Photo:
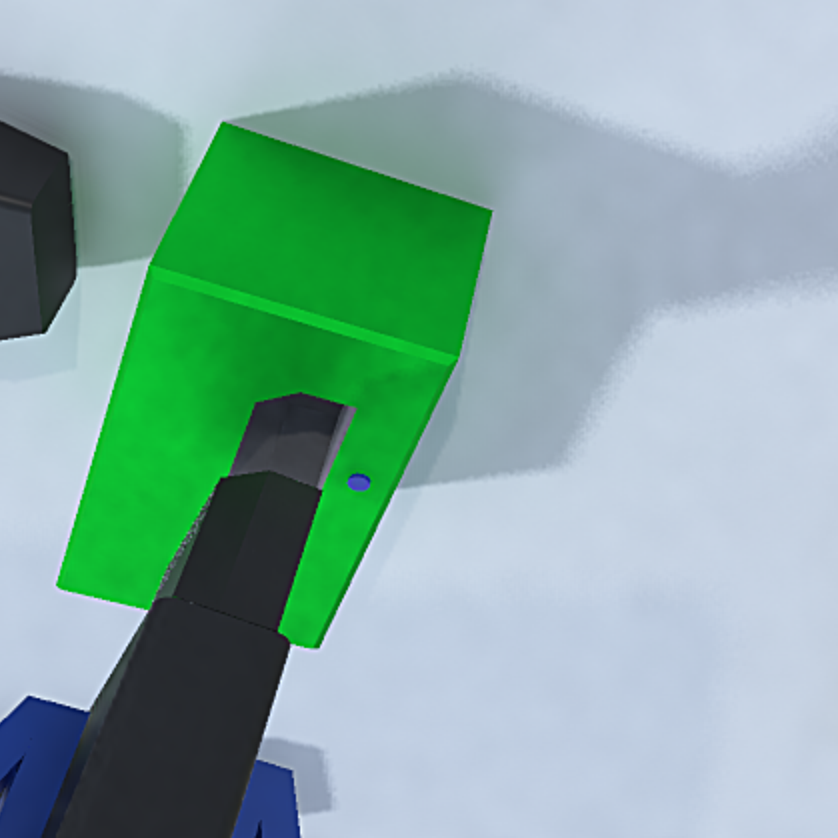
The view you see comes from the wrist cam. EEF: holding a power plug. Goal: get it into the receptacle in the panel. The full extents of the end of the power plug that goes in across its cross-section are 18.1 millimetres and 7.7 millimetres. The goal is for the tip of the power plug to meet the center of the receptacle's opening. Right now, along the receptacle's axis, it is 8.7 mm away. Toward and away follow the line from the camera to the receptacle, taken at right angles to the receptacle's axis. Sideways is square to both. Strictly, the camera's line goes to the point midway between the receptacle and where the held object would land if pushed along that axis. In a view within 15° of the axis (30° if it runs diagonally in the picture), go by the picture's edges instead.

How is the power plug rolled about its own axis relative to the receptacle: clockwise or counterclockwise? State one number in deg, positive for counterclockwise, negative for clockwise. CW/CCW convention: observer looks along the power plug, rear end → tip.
-7
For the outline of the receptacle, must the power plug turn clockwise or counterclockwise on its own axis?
counterclockwise
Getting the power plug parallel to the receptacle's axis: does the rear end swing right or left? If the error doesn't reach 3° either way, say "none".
none
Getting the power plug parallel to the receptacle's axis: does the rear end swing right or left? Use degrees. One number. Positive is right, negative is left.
1
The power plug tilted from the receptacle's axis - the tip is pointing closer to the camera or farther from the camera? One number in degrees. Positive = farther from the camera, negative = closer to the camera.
4
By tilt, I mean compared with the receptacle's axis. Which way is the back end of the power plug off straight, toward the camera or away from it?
Toward the camera, by 4°.
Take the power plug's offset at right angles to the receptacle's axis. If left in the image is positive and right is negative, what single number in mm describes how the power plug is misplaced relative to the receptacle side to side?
+1.5 mm
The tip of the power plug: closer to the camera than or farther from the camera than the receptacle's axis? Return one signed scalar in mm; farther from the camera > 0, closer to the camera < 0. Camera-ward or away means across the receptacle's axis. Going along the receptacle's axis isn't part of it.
-0.1
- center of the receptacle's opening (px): (284, 460)
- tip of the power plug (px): (238, 537)
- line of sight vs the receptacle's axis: 52°
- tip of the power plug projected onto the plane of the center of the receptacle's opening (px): (267, 455)
